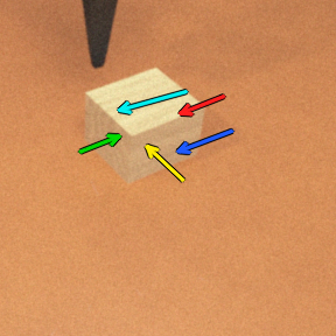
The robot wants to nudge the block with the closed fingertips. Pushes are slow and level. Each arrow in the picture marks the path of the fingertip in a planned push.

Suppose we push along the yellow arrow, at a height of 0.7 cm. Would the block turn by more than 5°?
No
